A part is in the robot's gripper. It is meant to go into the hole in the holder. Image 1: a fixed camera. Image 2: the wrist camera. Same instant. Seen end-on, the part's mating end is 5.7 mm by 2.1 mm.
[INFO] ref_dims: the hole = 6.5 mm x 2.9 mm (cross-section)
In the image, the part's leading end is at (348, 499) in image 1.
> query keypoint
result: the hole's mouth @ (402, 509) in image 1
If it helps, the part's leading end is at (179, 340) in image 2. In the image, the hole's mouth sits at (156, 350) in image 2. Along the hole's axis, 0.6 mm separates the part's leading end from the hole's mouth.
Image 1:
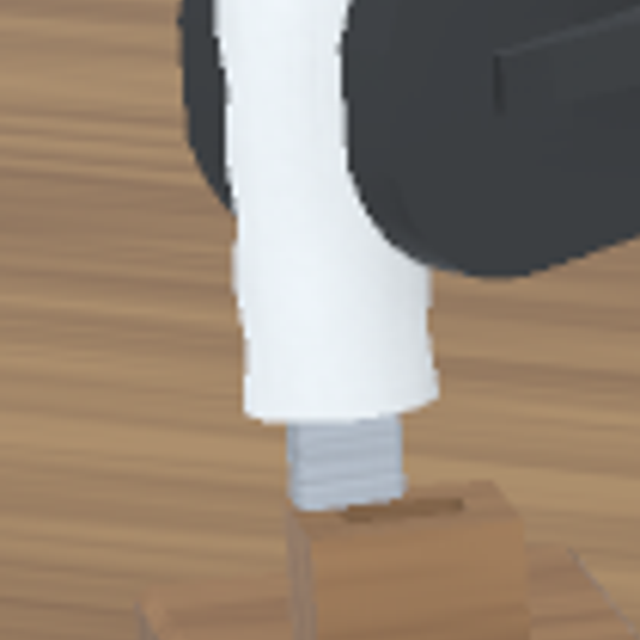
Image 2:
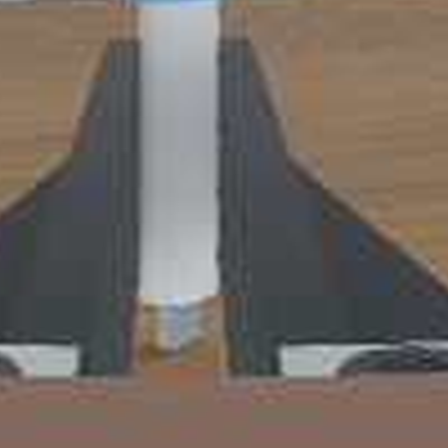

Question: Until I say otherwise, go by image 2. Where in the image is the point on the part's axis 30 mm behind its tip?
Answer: (179, 45)
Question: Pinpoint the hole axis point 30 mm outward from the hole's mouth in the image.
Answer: (155, 53)
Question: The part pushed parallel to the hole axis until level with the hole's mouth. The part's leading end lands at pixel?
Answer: (179, 345)
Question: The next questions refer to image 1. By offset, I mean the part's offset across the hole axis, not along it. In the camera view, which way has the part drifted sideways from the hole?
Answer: To the left
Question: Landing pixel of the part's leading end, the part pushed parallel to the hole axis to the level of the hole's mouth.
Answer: (348, 510)
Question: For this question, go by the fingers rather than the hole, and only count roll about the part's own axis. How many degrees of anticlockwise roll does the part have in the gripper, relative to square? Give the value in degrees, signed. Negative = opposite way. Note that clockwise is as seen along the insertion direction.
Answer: -30
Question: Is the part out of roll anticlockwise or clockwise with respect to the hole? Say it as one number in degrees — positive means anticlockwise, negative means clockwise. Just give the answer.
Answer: +8
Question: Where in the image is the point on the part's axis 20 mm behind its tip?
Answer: (322, 114)
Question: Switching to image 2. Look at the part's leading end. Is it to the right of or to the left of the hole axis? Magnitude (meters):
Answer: Right, 0.0022 m
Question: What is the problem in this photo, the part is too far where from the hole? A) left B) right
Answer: B
